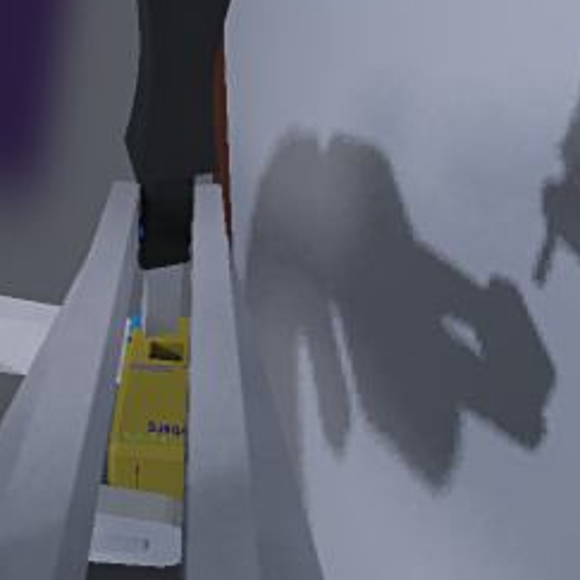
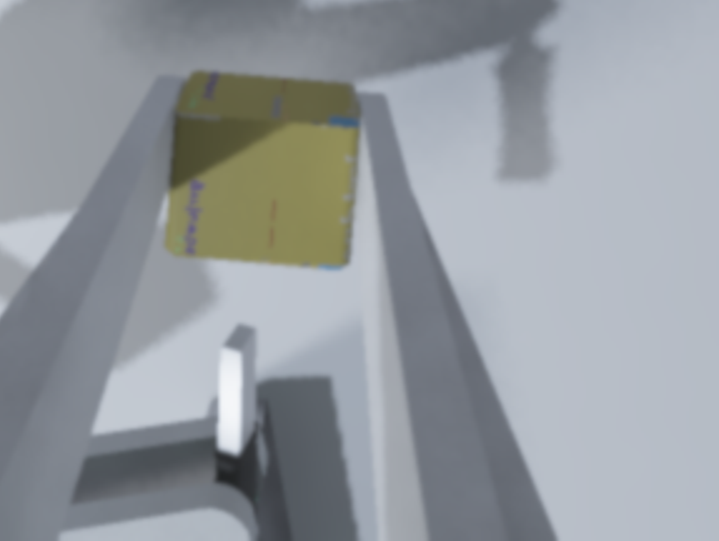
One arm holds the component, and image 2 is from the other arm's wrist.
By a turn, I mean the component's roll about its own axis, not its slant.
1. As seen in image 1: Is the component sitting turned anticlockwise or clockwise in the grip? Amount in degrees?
anticlockwise, 17 degrees

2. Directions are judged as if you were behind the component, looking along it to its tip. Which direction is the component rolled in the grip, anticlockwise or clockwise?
anticlockwise

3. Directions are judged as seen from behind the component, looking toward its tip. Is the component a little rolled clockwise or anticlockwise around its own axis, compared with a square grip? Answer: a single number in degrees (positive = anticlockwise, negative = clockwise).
+17
